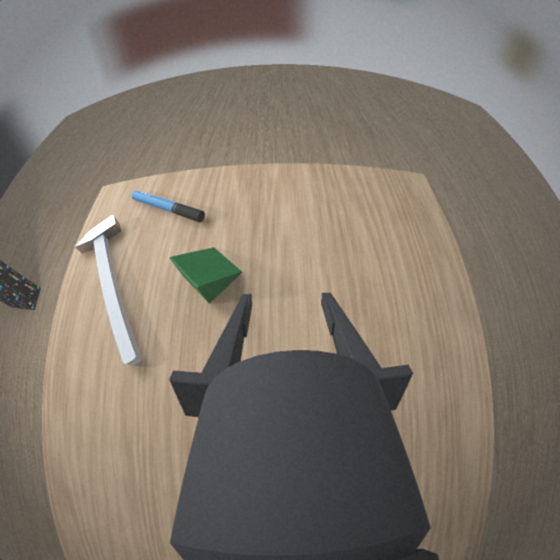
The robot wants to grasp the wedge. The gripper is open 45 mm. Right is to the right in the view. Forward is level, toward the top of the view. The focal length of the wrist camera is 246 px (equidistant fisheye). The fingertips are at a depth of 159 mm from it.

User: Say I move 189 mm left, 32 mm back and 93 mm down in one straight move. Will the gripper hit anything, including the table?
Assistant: Yes

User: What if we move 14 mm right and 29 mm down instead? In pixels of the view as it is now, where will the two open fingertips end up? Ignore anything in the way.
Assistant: (274, 312) and (332, 311)

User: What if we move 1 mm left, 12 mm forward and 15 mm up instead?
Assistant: (249, 272) and (321, 271)

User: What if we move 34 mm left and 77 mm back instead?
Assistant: (193, 416) and (268, 421)
